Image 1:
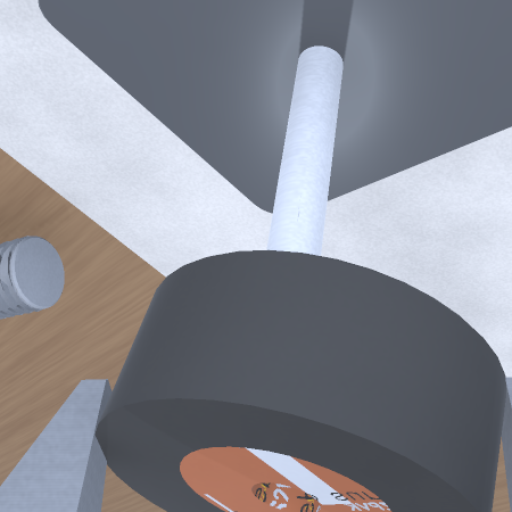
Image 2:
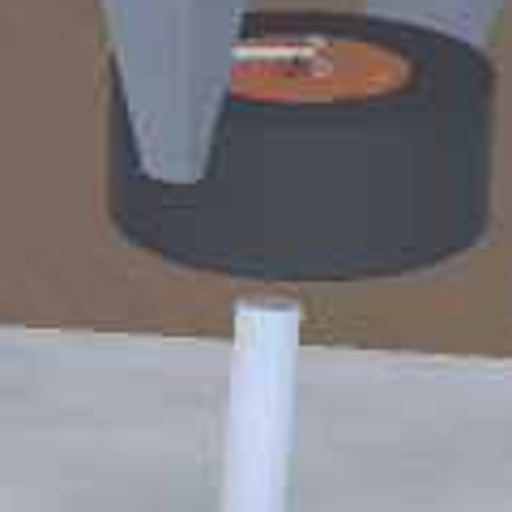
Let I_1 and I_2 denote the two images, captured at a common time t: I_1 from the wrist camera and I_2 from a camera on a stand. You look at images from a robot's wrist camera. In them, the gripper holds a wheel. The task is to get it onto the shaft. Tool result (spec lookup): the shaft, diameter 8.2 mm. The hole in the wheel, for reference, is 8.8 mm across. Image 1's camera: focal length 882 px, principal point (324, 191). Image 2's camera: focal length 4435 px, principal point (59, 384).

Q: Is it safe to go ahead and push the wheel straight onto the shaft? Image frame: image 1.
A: No. Swing the wheel's rear end 8° to the right and 2° toward the viewer, pivoting on its leading end. Shift the wheel 6.2 mm to the left and 1.0 mm away from the viewer. Then push it straight on.
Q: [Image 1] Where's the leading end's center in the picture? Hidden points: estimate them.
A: (324, 356)
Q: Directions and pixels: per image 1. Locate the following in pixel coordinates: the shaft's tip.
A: (288, 292)
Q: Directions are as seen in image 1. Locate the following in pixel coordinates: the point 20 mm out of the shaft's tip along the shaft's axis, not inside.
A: (269, 419)
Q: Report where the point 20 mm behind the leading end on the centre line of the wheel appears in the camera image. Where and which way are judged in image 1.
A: (286, 497)
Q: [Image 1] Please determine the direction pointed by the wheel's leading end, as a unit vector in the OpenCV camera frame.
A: [0.24, -0.75, 0.61]
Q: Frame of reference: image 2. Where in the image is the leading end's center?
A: (297, 216)
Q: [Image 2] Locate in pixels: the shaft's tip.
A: (269, 303)
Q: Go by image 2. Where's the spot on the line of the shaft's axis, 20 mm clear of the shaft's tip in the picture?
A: (281, 150)
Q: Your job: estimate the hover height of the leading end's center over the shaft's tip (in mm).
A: 10.4 mm
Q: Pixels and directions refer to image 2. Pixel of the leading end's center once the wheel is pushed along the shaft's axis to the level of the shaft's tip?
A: (291, 295)
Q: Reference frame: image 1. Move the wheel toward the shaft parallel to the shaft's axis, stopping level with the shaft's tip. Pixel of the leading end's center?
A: (331, 293)
